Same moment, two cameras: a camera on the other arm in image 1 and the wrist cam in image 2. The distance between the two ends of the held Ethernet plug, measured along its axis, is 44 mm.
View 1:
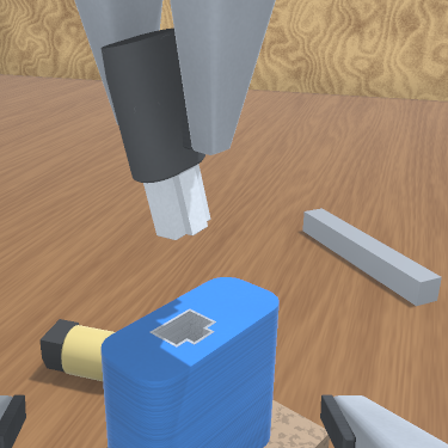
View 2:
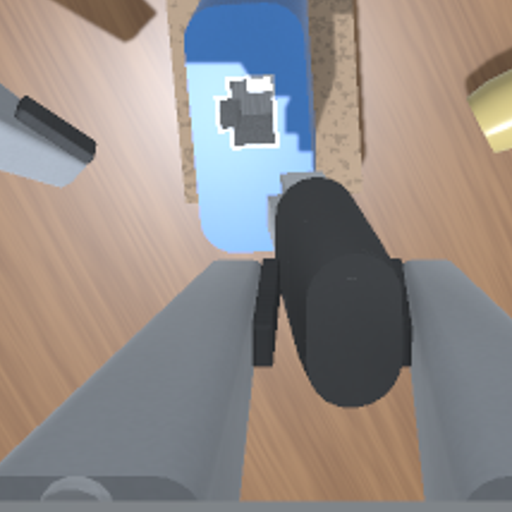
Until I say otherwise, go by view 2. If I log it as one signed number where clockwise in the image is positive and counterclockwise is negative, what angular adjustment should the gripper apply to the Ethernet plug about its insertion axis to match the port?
-3°
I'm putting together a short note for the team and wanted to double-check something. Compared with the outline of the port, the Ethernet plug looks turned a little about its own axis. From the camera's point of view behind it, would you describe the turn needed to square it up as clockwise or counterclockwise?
Counterclockwise
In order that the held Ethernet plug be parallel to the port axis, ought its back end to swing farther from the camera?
Yes
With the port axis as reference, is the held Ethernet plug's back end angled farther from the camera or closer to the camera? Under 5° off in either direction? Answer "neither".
Closer
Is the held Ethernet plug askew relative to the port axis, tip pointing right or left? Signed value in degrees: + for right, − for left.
-7
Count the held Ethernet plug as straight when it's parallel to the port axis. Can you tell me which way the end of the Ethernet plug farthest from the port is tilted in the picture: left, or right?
Right
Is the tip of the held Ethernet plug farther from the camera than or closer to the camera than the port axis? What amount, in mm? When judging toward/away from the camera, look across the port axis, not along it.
Farther, 7.8 mm
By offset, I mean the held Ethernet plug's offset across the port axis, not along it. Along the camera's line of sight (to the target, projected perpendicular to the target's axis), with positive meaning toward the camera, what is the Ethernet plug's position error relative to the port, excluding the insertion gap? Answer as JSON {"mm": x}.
{"mm": -7.8}
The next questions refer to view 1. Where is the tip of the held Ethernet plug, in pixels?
(184, 227)
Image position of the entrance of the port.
(183, 327)
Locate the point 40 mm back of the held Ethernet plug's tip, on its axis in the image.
(143, 56)
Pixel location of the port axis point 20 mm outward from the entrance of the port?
(182, 247)
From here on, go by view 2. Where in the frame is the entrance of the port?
(252, 112)
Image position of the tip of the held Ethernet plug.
(301, 208)
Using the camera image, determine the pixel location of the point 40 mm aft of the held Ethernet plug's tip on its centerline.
(348, 315)
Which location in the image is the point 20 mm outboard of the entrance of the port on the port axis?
(244, 158)
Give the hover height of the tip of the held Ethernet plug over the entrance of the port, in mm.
19.2 mm
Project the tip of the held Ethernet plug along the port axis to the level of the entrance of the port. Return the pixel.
(303, 158)
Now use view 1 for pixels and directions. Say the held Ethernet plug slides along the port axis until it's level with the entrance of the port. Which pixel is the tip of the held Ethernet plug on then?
(184, 298)
